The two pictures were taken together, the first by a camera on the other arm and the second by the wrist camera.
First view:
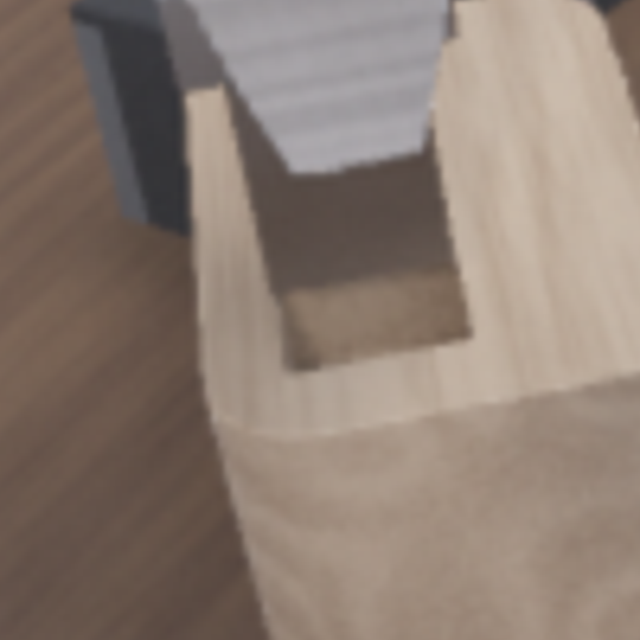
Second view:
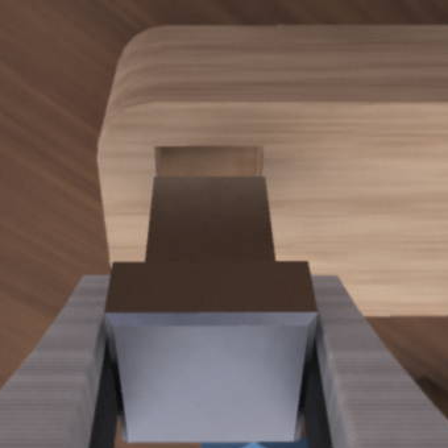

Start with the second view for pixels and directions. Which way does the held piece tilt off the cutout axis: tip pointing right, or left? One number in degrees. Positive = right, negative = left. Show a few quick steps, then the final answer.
Tip at (209, 221)
30 mm back along its center line: (210, 371)
If it were straight, that would be at (210, 371)
The difference has a component of 0.9 px right
At about 8.39 px/mm, that's 0.9 / 8.39 = 0.1 mm
Its tail end leans asin(0.1 / 30) = 0° that way
=> 0
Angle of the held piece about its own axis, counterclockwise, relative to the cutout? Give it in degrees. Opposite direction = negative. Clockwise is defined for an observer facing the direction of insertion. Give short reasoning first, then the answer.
Across its tip, its midline runs from (156, 221) to (262, 221)
Matched to the cutout, that would run from (156, 221) to (262, 221)
So it's rolled about 0°
=> 0
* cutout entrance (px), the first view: (370, 303)
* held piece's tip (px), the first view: (356, 228)
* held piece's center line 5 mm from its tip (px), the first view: (346, 181)
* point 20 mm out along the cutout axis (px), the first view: (332, 114)
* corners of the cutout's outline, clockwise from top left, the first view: (272, 270), (452, 235), (475, 339), (284, 376)
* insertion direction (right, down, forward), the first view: [0.12, 0.79, 0.60]
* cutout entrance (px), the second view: (209, 191)
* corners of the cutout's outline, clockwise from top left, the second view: (154, 145), (263, 145), (258, 233), (159, 233)
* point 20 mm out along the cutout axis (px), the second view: (209, 271)
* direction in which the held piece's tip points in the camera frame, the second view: [-0.01, -0.64, 0.77]
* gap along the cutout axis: 8.1 mm
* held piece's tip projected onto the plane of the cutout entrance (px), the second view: (209, 191)
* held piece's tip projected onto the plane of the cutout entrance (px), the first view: (371, 303)
